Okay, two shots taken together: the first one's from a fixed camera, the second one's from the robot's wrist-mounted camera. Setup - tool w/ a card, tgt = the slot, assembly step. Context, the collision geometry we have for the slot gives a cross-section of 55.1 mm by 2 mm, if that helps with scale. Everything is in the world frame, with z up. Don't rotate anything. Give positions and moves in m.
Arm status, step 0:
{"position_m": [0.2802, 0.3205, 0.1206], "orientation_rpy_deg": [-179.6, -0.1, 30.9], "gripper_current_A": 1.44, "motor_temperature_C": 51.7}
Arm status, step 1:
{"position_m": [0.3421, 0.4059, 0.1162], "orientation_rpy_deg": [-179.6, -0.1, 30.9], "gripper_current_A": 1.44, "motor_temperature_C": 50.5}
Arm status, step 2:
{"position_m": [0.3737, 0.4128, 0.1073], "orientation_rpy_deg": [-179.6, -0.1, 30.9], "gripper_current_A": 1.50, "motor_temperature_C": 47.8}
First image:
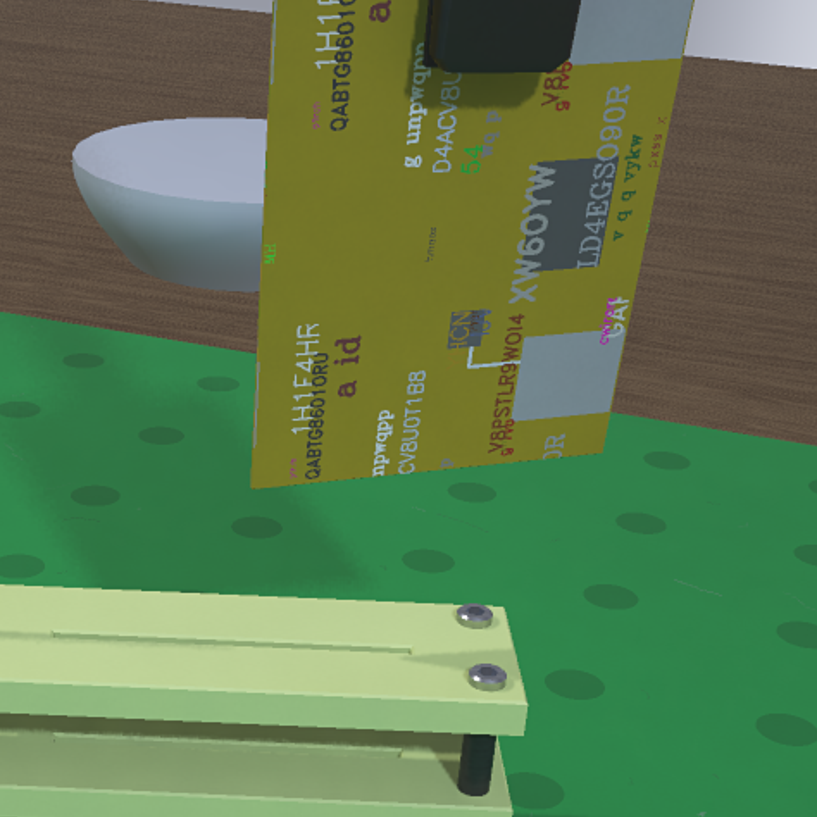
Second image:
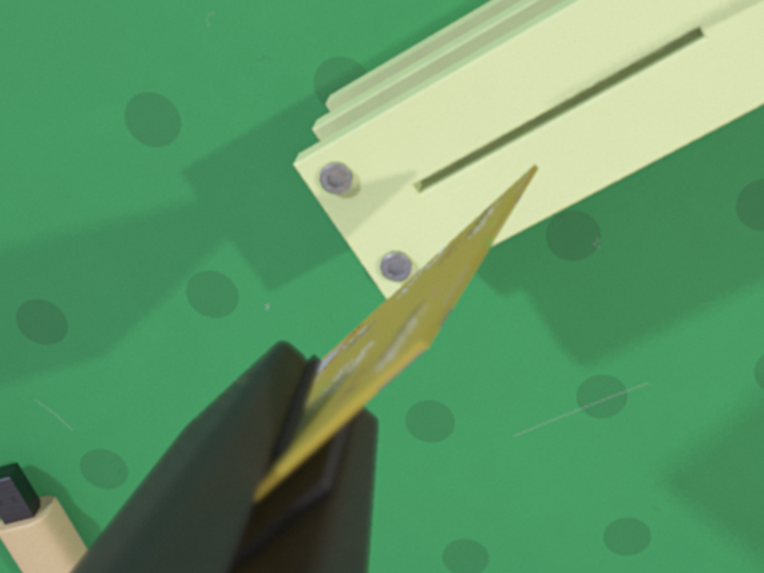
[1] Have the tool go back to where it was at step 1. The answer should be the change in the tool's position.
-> [-0.0316, -0.0069, 0.0089]
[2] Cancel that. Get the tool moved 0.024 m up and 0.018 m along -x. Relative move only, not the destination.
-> [-0.0180, 0.0000, 0.0240]
